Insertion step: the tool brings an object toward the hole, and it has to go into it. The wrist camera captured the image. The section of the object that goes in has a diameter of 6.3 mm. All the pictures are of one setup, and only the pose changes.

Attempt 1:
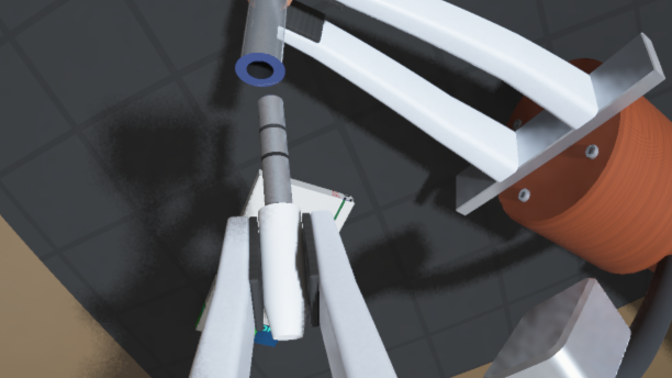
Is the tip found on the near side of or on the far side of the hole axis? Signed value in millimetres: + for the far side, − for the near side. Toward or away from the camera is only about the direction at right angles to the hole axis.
-0.6

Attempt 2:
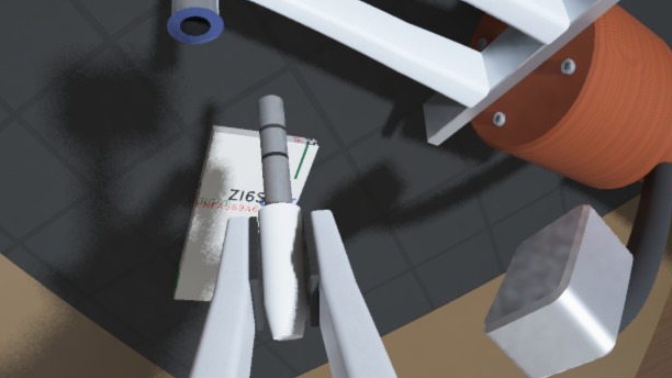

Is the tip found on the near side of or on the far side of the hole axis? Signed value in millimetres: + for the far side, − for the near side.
+18.0

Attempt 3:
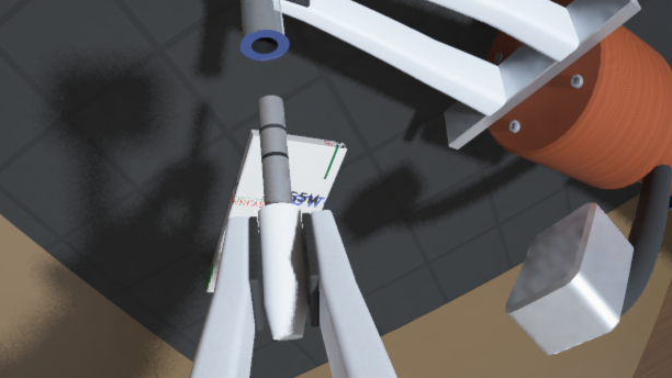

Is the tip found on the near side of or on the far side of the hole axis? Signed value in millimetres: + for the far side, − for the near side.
0.0

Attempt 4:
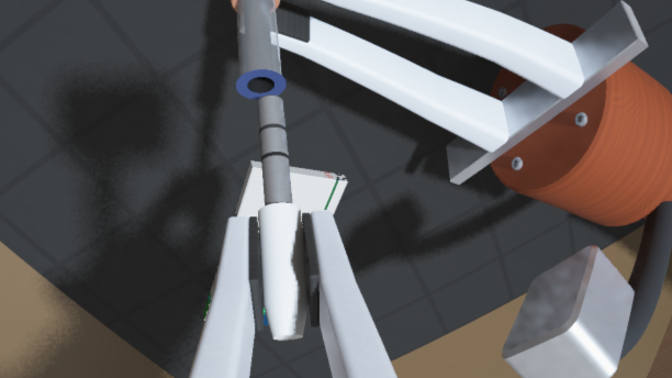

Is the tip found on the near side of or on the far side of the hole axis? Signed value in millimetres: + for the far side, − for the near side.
-2.7

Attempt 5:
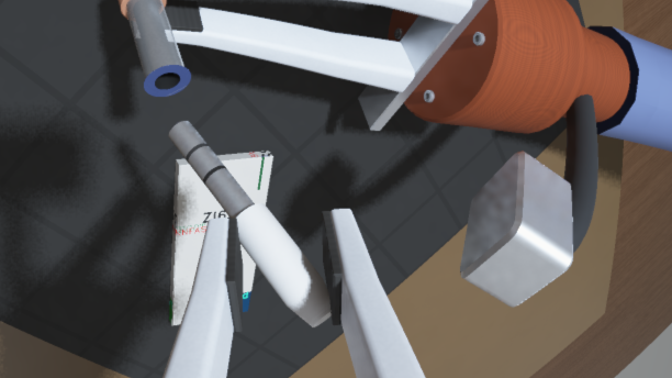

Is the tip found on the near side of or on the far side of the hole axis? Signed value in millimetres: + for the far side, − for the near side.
-2.7
